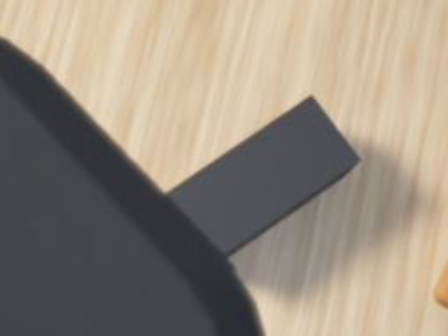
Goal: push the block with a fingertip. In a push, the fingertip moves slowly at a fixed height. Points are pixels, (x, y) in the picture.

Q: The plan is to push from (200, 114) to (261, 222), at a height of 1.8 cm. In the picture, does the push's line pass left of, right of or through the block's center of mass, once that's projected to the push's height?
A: Left of it

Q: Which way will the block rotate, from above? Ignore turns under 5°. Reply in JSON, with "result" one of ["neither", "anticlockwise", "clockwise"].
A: {"result": "anticlockwise"}
